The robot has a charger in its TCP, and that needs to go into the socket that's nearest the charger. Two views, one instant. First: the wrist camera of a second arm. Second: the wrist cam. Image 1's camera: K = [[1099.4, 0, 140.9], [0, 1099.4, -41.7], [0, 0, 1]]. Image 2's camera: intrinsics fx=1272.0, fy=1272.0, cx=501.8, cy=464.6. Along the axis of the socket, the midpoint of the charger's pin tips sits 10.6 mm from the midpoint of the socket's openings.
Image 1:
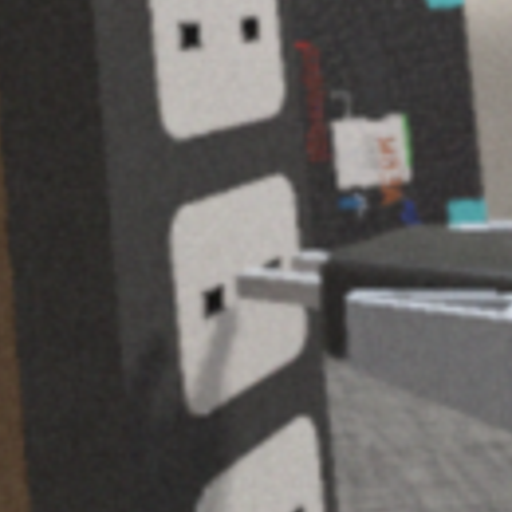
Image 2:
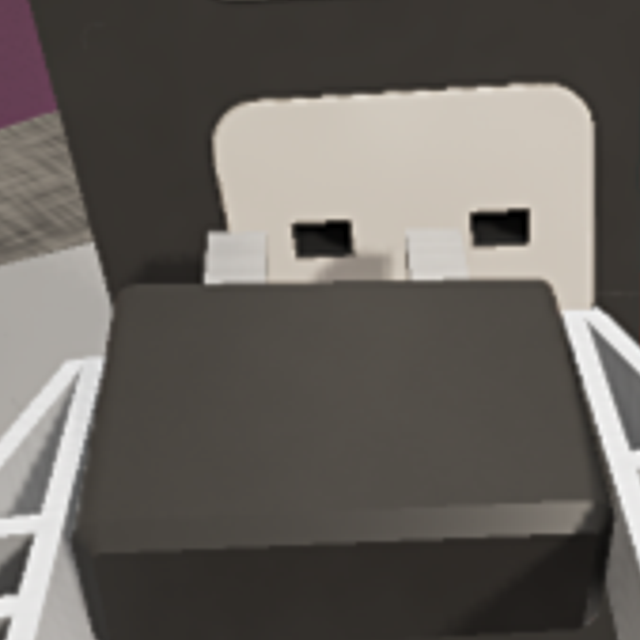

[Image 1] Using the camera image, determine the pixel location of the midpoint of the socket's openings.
(244, 286)

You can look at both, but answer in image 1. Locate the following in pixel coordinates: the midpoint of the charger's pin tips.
(270, 272)

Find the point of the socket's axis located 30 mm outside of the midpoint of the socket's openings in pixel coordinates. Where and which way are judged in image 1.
(395, 298)

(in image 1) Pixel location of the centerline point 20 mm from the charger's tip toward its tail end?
(379, 285)

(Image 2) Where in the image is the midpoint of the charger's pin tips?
(336, 243)

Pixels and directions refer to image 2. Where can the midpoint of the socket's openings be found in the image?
(411, 234)

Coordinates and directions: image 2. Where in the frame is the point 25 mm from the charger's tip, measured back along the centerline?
(342, 376)

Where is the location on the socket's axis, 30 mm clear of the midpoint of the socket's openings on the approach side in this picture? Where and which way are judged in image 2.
(412, 371)

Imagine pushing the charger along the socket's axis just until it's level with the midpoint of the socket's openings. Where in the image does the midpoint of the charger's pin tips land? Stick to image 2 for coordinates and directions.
(340, 200)

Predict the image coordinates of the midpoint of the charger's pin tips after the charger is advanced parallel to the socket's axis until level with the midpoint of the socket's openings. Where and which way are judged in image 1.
(219, 269)

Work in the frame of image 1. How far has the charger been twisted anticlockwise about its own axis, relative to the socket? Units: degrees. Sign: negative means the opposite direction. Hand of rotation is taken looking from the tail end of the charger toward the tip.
-5

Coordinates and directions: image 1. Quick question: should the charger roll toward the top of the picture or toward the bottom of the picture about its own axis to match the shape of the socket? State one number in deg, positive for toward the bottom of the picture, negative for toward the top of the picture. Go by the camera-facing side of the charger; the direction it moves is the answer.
+5

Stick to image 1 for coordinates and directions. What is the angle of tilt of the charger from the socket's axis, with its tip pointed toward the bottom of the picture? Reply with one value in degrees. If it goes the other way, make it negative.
-2

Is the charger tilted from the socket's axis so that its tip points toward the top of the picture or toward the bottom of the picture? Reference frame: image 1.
Up

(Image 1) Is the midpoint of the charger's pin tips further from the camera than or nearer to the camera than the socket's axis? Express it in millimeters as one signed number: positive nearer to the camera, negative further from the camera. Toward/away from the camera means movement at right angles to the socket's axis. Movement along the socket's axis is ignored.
+9.3

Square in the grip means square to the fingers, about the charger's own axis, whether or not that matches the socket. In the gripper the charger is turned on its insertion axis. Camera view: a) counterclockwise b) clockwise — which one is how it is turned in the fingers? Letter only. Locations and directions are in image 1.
b

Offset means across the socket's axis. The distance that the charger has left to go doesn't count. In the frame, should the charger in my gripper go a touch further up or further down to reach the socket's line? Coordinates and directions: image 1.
down

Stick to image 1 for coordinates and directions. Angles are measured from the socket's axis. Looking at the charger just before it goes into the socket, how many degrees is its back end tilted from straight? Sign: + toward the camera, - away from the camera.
-4°

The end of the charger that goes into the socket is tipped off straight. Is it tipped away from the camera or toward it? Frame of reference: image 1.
toward
